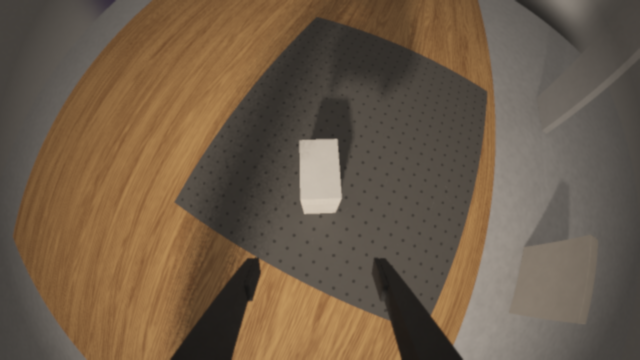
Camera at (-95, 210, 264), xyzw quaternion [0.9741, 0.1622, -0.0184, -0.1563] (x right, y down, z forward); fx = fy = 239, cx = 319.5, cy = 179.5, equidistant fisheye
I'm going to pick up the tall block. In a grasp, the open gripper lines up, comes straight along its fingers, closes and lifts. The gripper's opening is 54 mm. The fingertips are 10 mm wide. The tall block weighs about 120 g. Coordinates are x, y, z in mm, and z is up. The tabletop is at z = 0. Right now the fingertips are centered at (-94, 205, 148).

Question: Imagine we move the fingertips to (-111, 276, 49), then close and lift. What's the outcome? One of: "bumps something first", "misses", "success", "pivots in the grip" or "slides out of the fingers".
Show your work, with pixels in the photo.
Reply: Open fingertips: (294, 182) and (351, 182)
Their height above the table: 49 mm
Way in: clear.
The fingers overlap it by 27 mm from their tips.
Width at the pads: 35 mm
Once gripped, the pads press on it head-on.
Weight: about 120 g
Center of mass: (319, 180)
The pads can hold that.
Answer: success
